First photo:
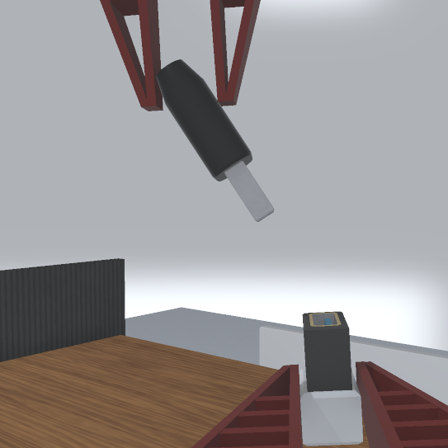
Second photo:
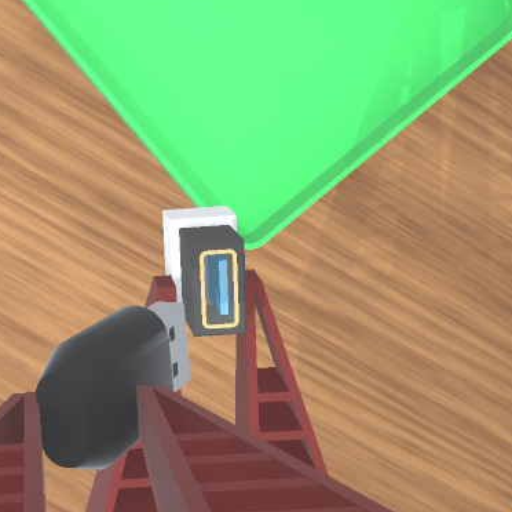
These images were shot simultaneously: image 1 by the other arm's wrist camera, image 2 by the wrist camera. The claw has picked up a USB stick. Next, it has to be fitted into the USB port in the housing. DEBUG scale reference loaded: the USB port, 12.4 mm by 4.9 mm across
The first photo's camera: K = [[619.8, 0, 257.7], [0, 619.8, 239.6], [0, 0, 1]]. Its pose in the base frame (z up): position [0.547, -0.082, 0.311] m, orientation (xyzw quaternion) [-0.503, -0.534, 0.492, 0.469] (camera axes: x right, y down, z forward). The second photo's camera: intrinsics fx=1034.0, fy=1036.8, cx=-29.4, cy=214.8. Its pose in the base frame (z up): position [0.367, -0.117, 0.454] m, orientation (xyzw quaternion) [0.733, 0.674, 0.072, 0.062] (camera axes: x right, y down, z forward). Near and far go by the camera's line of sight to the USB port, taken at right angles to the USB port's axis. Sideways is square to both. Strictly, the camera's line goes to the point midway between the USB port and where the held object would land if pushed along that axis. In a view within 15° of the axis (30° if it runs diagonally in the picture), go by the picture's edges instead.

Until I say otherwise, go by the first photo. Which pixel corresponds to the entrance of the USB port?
(324, 319)

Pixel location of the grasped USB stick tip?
(265, 216)

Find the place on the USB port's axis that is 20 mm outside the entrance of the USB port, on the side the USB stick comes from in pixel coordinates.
(319, 225)

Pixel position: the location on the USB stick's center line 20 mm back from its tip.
(213, 136)

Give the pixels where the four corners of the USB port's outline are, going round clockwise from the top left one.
(311, 314), (333, 313), (337, 324), (313, 325)

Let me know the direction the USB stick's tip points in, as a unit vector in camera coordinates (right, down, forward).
[0.55, 0.84, 0.00]

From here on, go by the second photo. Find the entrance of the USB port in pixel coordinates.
(219, 289)

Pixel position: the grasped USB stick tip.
(173, 340)

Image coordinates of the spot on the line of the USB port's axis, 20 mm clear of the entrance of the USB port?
(244, 323)

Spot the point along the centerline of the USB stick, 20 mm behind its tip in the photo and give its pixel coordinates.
(117, 380)

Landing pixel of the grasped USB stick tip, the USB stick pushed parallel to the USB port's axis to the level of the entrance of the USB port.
(154, 299)

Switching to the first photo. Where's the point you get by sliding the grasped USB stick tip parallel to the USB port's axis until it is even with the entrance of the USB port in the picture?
(272, 322)

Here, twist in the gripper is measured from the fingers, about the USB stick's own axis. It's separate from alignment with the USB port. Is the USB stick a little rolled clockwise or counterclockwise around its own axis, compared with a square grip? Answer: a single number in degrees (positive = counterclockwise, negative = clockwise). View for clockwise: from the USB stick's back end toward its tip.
2

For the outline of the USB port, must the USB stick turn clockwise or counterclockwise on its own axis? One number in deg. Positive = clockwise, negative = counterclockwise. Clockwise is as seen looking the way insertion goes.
3

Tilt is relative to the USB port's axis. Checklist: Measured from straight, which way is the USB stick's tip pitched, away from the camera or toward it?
The tip is pitched 2° toward the camera.

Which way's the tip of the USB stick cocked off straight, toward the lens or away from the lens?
Toward

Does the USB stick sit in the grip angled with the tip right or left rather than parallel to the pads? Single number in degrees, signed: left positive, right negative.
-30

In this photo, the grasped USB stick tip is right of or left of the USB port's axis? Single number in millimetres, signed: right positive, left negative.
-11.1

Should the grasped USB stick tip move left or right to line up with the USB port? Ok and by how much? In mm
11.1 mm right

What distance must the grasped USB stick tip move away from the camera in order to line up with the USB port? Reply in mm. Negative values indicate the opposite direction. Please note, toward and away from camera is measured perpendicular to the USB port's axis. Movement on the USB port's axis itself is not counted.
1.0
